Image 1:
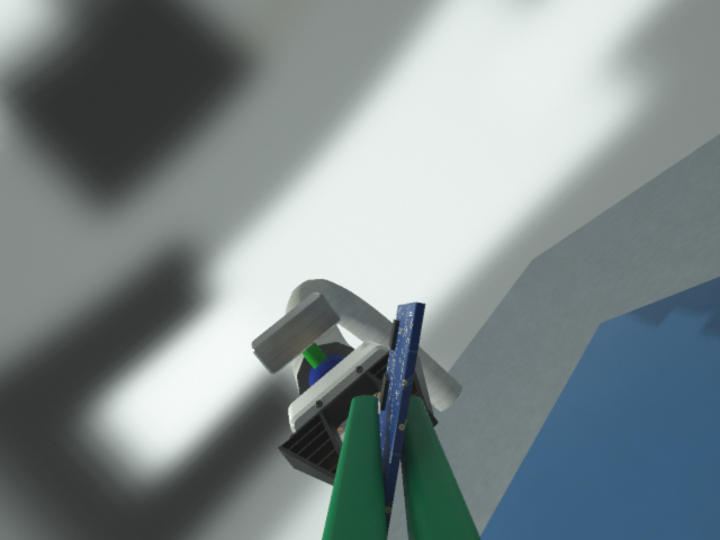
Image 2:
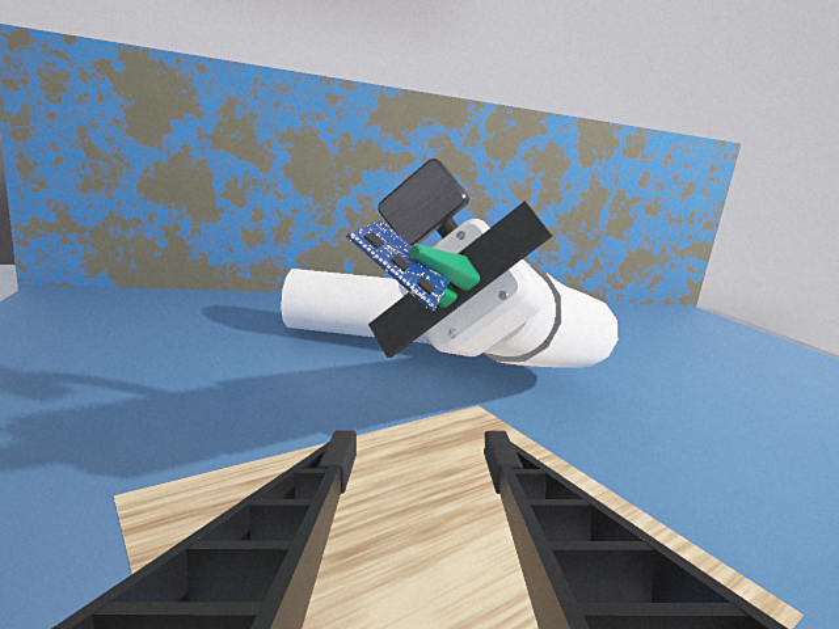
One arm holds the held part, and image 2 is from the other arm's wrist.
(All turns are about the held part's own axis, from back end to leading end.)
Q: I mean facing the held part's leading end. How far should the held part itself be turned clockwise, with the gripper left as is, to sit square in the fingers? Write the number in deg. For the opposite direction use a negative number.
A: 10
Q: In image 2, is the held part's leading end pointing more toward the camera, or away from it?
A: toward
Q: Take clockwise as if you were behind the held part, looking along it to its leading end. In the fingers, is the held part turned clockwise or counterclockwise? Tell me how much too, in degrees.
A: clockwise, 10°
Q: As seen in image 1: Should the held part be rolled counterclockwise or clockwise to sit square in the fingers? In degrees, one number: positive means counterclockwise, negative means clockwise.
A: 10
